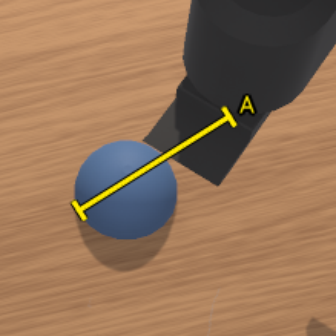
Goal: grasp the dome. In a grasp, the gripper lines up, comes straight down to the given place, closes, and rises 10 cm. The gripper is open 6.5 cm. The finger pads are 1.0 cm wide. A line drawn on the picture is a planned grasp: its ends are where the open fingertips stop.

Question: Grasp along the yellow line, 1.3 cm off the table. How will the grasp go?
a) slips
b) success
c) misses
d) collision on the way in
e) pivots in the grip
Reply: a
